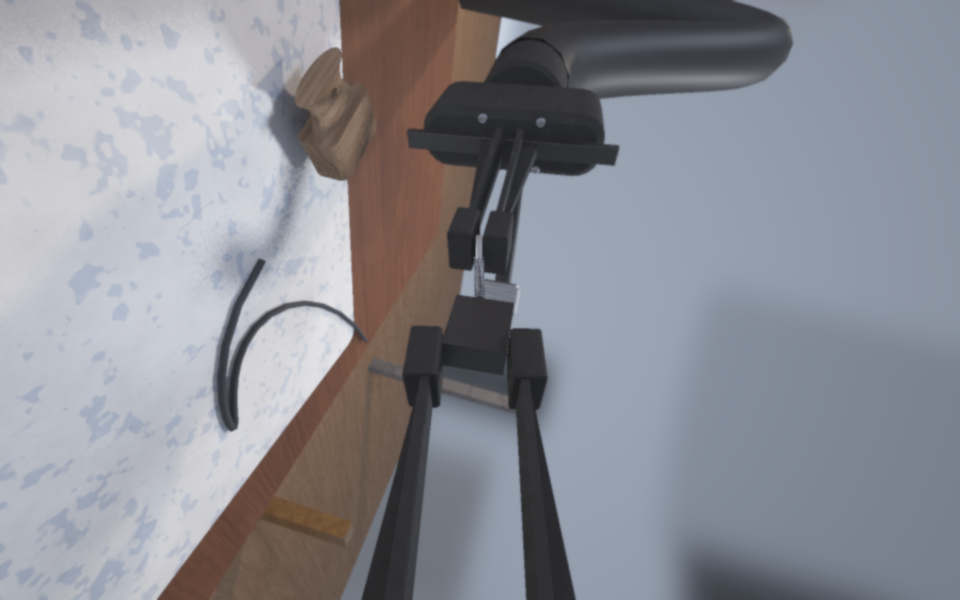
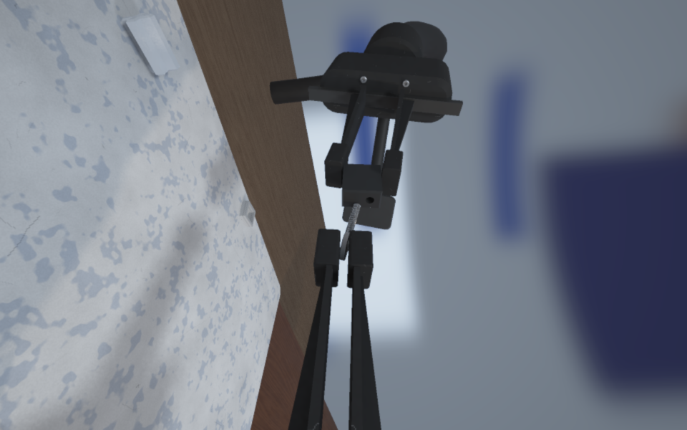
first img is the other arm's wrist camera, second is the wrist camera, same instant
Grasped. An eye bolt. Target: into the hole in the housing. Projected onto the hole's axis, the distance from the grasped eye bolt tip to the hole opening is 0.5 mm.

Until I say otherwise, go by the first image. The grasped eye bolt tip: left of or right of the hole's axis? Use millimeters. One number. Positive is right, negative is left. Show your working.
Tip at (479, 299), hole at (496, 310)
Gap along the axis ≈ 0.5 mm
Pushed straight in, it lands at (479, 300)
Its miss has a component of 19.3 px left
Scale that way ≈ 2.71 px/mm
Offset = 19.3 / 2.71 = 7.1 mm
Answer: -7.1

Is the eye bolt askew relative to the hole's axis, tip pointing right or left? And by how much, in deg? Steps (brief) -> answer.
Tip at (479, 299)
30 mm back along its center line: (478, 248)
If it were straight, that would be at (492, 249)
The difference has a component of 13.7 px left
At about 2.37 px/mm, that's 13.7 / 2.37 = 5.8 mm
Its tail end leans asin(5.8 / 30) = 11° that way, so its tip points right
Answer: 11 deg right

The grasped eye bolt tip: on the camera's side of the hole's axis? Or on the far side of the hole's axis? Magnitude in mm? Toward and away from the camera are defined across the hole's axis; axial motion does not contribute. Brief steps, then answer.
Tip at (479, 299), hole at (496, 310)
Gap along the axis ≈ 0.5 mm
Pushed straight in, it lands at (479, 300)
Its miss has a component of 5.9 px towards the camera
Scale that way ≈ 1.85 px/mm
Offset = 5.9 / 1.85 = 3.2 mm
Answer: 3.2 mm to the camera's side
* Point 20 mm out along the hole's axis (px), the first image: (504, 275)
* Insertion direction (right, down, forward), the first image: [-0.18, 0.70, -0.69]
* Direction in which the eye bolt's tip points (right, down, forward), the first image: [0.01, 0.71, -0.70]
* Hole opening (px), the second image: (369, 200)
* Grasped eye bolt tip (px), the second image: (357, 205)
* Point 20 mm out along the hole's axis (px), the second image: (370, 228)
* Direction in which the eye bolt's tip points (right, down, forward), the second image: [0.24, -0.70, 0.67]
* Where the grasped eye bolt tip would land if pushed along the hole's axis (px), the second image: (357, 205)

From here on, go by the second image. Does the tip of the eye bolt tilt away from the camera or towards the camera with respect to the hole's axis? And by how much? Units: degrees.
1 deg away
